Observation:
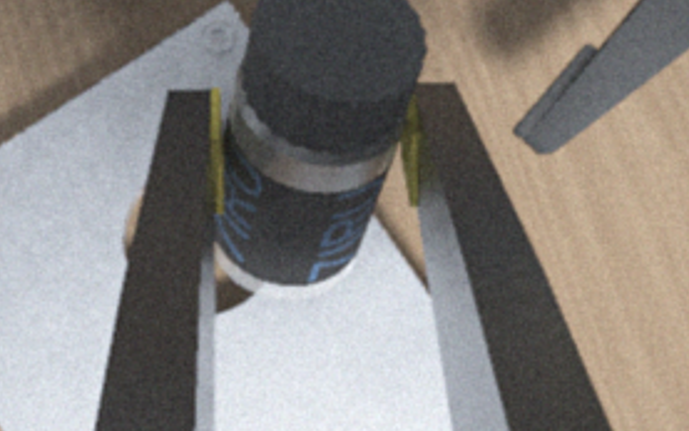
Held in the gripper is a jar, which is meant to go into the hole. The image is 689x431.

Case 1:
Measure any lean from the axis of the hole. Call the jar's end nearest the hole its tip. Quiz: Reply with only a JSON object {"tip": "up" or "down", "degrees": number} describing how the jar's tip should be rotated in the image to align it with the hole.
{"tip": "up", "degrees": 27}

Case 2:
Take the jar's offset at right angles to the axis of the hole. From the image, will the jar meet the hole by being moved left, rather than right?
Yes

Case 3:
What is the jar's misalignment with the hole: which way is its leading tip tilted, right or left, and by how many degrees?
Left, 8 degrees

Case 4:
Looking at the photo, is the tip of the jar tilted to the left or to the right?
To the left.
